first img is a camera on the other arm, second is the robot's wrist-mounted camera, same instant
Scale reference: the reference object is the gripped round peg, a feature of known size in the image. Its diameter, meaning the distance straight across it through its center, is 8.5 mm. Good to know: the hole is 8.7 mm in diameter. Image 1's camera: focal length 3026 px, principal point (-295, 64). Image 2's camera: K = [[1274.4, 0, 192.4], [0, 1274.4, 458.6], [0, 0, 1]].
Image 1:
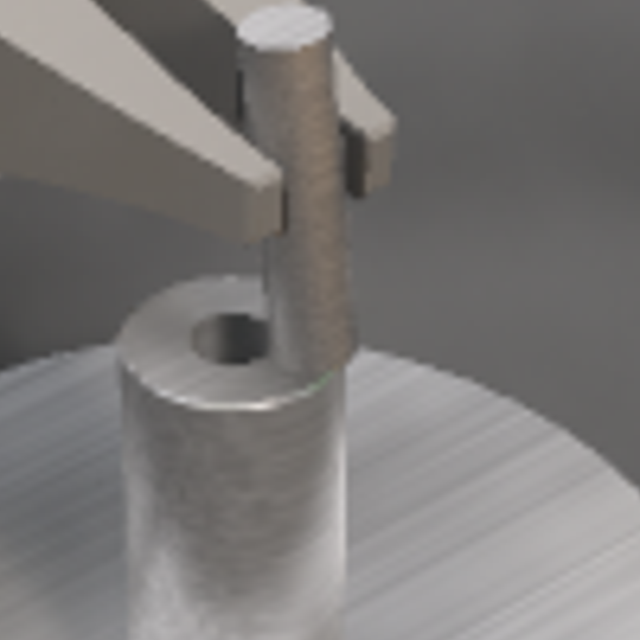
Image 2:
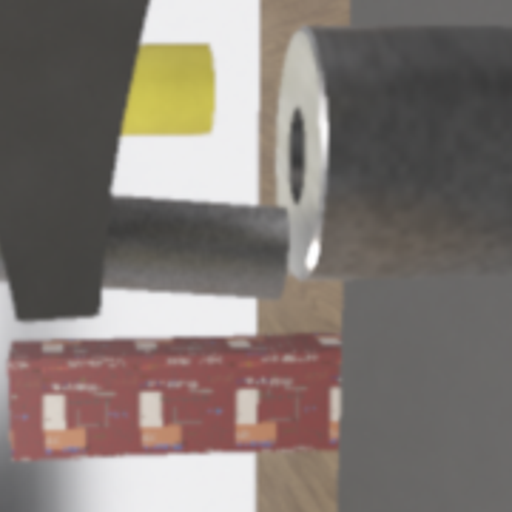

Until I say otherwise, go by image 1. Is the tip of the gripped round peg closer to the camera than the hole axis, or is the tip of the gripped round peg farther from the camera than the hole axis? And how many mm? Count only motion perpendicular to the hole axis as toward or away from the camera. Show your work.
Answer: Image 1: tip at (313, 348), hole at (231, 338)
Image 2: tip at (281, 253), hole at (296, 156)
Let g be the gap along the axis, d the offset away from image 1's camera, and s the offset to the right in image 1
s ≈ 8.0 mm
In image 1 it looks -0.9 mm out along the axis: 0.81 g + 0.59 d - 0.01 s = -0.9
In image 2 it looks 1.3 mm out along the axis: 0.98 g - 0.16 d - 0.09 s = 1.3
Solving: g = 1.5 mm, d = -3.4 mm
Answer: 3.4 mm closer

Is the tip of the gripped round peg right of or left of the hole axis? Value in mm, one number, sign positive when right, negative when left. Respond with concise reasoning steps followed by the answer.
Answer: Tip at (313, 348), hole at (231, 338)
Gap along the axis ≈ 1.5 mm
Pushed straight in, it lands at (313, 360)
Its miss has a component of 82.2 px right
Scale that way ≈ 10.31 px/mm
Offset = 82.2 / 10.31 = 8.0 mm
Answer: 8.0

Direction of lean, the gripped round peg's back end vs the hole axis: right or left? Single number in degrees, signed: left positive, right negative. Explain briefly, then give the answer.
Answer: Tip at (313, 348)
30 mm back along its center line: (289, 82)
If it were straight, that would be at (314, 86)
The difference has a component of 25.4 px left
At about 10.97 px/mm, that's 25.4 / 10.97 = 2.3 mm
Its back end leans asin(2.3 / 30) = 4° that way, so its tip points right
Answer: 4

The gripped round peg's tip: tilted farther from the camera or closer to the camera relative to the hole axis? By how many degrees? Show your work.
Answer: Tip at (313, 348)
30 mm back along its center line: (289, 82)
If it were straight, that would be at (314, 86)
The difference has a component of 5.4 px farther from the camera
At about 5.61 px/mm, that's 5.4 / 5.61 = 1.0 mm
Its back end leans asin(1.0 / 30) = 2° that way, so its tip points closer to the camera
Answer: 2° closer

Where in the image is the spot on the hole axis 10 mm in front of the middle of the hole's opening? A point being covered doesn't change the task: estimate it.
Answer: (230, 255)

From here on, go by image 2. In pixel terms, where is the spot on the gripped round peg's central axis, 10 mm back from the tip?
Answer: (172, 246)

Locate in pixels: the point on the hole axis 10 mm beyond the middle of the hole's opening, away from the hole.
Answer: (186, 157)

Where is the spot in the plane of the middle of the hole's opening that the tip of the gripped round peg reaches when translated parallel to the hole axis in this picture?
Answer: (297, 253)

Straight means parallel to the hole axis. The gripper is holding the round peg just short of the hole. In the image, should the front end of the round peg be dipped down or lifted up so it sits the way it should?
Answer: up

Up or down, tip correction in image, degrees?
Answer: Up 5°
